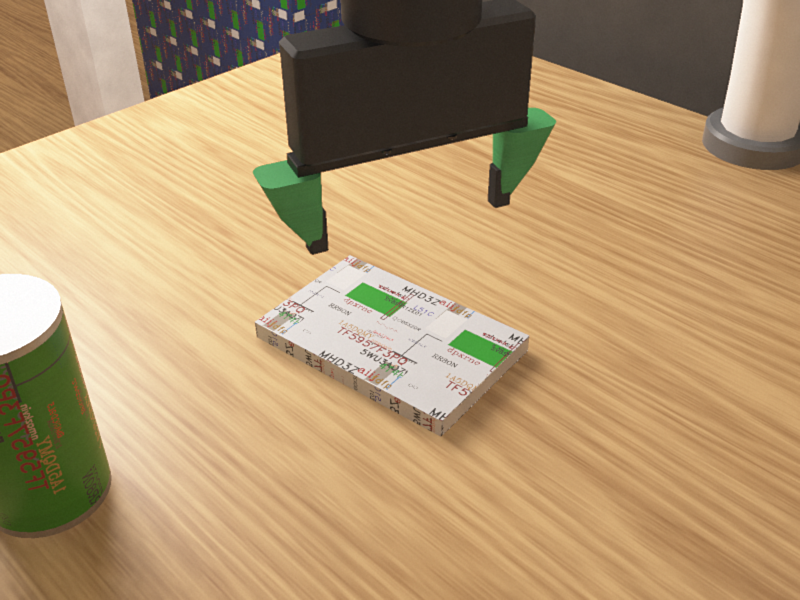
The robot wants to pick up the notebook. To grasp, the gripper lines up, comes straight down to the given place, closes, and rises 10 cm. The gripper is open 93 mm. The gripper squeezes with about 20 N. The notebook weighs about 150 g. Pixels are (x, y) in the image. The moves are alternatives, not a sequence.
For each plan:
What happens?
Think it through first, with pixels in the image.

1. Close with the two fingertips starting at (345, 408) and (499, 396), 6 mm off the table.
Way in: clear.
The fingers overlap it by 7 mm from their tips.
They meet a corner or a slope.
That's too steep for friction to hold.
Answer: It slips out as the fingers close.

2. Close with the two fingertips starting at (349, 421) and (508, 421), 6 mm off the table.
Way in: clear.
The fingers overlap it by 7 mm from their tips.
They meet a corner or a slope.
That's too steep for friction to hold.
Answer: It slips out as the fingers close.
